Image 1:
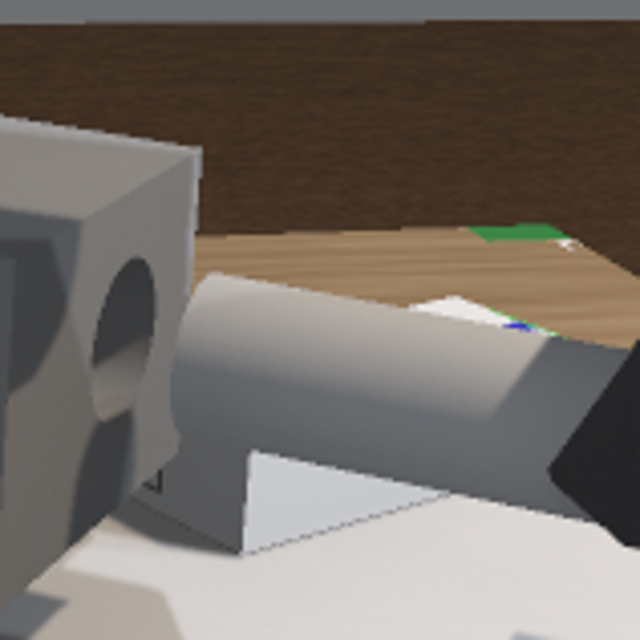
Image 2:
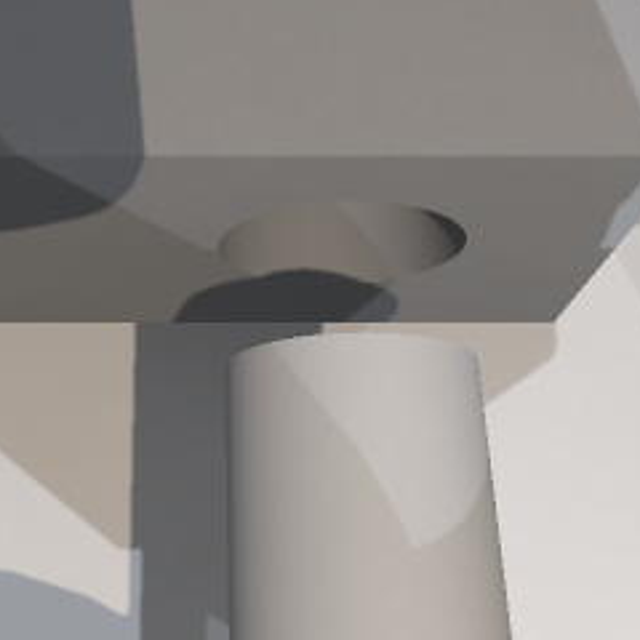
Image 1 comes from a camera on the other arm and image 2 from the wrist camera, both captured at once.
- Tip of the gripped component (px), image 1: (200, 354)
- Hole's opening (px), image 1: (124, 340)
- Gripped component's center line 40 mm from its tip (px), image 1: (518, 418)
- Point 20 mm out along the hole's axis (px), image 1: (275, 370)
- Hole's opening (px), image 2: (341, 246)
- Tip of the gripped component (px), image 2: (350, 367)
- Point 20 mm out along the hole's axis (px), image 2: (358, 497)
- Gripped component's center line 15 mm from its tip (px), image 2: (364, 572)
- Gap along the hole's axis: 10 mm
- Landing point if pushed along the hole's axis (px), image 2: (342, 246)
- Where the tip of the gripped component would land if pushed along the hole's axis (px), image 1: (124, 339)
